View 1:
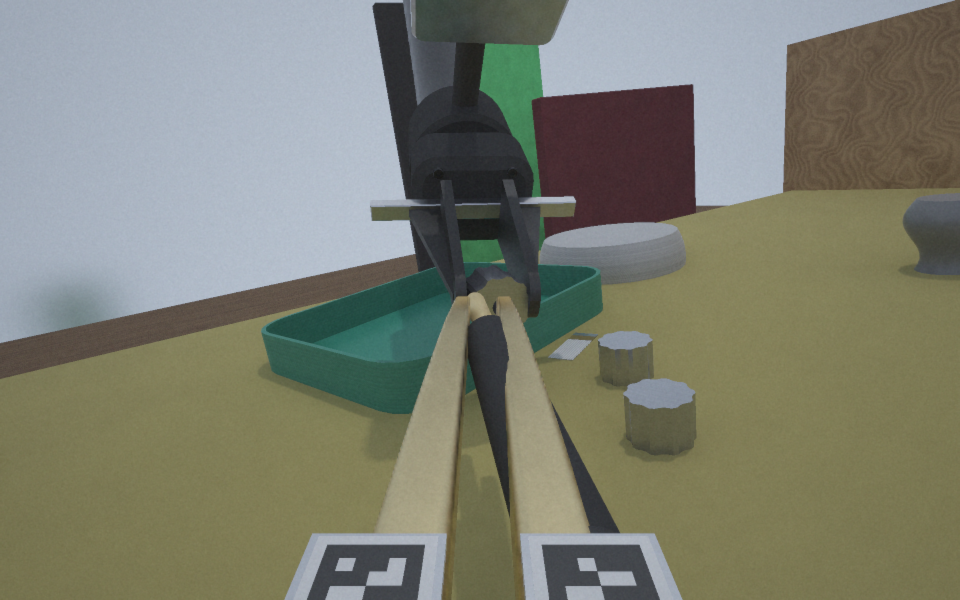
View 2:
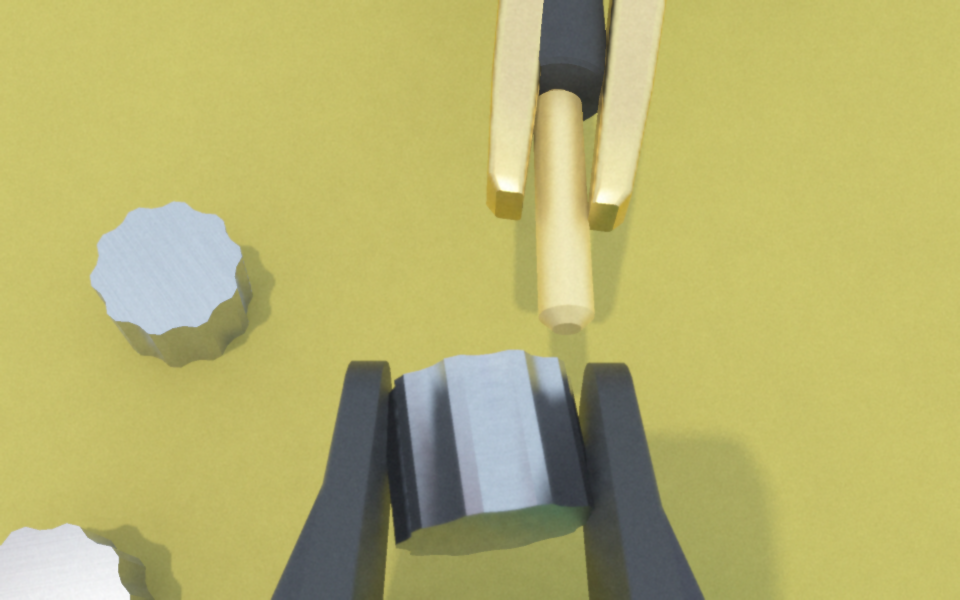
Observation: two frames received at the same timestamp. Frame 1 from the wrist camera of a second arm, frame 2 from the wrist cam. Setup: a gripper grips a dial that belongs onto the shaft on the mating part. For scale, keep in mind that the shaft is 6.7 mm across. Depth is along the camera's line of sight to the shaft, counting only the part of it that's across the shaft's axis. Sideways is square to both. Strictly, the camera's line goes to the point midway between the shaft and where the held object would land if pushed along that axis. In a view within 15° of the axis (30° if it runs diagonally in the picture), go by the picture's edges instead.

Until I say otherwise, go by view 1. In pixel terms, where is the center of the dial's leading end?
(501, 307)

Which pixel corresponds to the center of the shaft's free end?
(474, 300)

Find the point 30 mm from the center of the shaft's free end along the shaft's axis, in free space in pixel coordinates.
(465, 276)

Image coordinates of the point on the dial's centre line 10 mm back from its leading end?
(493, 298)

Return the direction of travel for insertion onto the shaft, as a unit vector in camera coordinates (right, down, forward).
[0.14, 0.33, -0.93]

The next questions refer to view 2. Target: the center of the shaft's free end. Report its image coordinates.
(567, 329)

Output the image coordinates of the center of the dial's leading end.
(475, 389)

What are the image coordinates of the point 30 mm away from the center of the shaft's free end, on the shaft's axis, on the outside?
(578, 592)

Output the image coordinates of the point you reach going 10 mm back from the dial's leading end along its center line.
(488, 469)

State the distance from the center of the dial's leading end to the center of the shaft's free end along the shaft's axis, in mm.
5.9

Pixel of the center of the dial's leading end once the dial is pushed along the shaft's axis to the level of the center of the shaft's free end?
(476, 345)

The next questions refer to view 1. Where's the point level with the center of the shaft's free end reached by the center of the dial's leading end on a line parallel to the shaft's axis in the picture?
(504, 312)

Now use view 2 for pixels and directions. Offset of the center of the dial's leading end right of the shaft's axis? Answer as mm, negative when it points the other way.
-11.1

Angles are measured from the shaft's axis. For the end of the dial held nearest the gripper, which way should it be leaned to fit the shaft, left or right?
left

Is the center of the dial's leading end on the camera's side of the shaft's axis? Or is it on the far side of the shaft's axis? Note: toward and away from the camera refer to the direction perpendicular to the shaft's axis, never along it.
Far side

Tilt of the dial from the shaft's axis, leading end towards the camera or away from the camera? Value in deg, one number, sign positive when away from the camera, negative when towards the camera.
0
